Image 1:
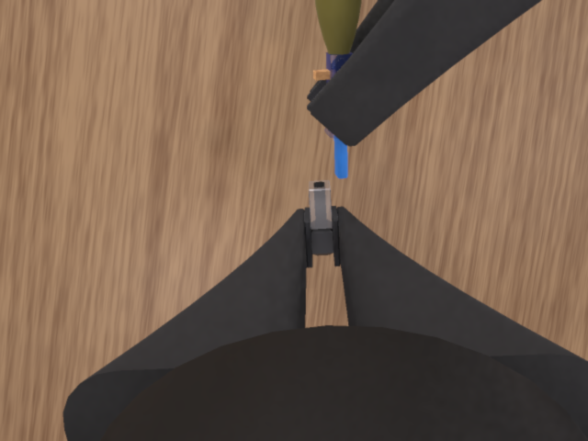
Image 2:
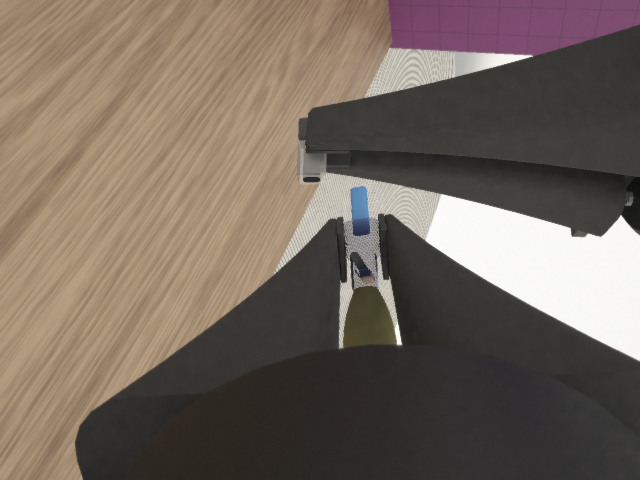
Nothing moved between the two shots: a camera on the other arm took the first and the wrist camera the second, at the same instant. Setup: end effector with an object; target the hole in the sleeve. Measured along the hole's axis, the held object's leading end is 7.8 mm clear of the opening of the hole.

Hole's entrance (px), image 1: (319, 184)
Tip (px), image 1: (341, 175)
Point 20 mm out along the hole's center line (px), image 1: (315, 122)
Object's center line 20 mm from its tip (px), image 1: (340, 105)
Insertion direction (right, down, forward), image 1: [0.07, 0.92, 0.39]
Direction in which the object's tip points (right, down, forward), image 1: [0.06, 0.90, 0.44]
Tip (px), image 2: (358, 188)
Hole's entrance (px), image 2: (311, 179)
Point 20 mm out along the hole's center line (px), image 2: (310, 234)
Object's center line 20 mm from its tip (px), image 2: (362, 246)
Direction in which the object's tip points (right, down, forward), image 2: [-0.03, -0.91, 0.42]
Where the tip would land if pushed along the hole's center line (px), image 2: (358, 167)
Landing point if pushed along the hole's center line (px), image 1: (342, 200)
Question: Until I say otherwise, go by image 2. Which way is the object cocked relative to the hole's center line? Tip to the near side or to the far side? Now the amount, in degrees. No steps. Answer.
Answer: 1° to the far side
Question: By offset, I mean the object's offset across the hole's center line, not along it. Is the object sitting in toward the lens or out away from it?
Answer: in
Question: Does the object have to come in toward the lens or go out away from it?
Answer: out
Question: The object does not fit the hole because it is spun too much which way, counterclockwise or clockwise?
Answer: counterclockwise
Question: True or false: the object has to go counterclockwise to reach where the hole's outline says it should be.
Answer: False.
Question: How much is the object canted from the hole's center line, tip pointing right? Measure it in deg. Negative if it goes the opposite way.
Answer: -3
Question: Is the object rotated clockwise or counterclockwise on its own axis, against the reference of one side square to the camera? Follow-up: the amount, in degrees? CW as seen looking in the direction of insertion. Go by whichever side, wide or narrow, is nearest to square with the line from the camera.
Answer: Can't tell exactly from this view: somewhere between 6° clockwise and 23° counterclockwise. I'd look again from closer, or from another side.
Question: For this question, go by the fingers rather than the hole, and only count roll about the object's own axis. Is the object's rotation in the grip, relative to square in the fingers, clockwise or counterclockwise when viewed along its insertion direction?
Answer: Counterclockwise
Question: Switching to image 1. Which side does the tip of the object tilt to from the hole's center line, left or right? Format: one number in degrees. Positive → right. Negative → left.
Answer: -1
